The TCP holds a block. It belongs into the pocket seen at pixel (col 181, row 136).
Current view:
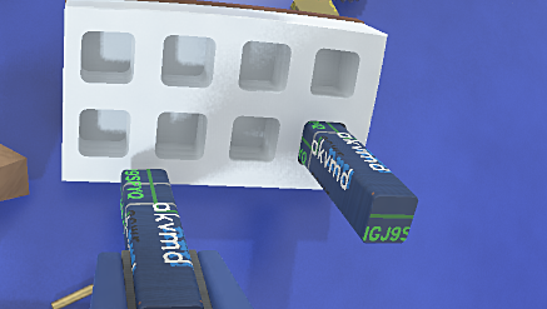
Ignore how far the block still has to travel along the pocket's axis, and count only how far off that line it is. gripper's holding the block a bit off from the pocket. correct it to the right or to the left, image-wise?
to the right

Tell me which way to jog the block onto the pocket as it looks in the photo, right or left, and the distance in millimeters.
Right, 18.7 millimeters

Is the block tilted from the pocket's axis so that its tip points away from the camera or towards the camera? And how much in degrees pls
towards, 1.3°

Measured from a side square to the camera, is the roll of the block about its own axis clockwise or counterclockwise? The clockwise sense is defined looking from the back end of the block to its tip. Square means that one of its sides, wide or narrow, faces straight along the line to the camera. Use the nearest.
clockwise

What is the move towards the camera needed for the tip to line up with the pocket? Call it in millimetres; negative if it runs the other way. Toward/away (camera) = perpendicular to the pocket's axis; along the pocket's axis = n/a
12.4

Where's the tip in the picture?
(143, 189)

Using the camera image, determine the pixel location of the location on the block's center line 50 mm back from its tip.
(158, 270)

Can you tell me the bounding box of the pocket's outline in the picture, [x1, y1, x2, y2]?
[154, 111, 208, 160]

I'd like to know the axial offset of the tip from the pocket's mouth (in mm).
8.3 mm

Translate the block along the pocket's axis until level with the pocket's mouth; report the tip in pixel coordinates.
(141, 179)

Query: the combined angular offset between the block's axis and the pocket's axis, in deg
1.3°
